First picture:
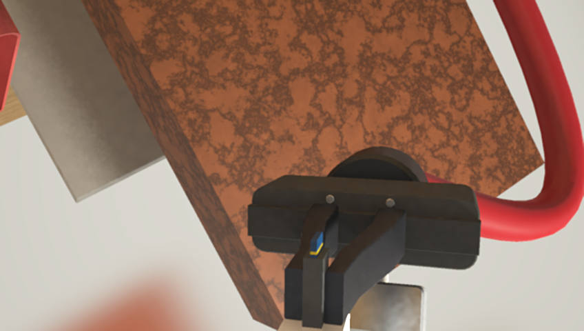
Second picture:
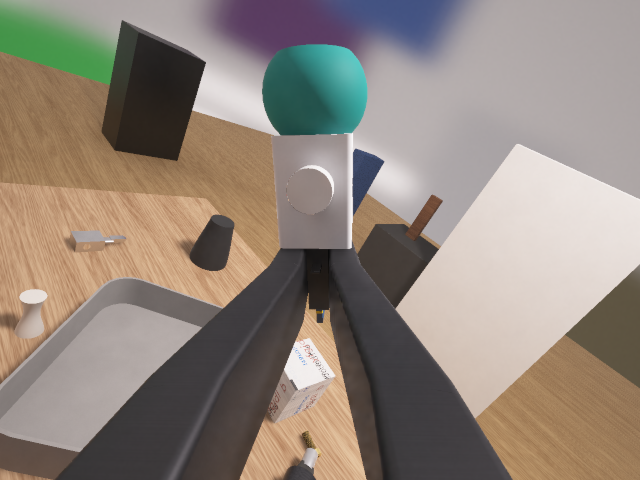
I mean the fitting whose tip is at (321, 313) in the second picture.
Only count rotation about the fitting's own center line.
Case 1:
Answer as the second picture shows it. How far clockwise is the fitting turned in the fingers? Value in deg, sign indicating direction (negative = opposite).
4

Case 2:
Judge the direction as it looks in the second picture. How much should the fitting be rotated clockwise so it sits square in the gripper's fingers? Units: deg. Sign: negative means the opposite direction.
-4
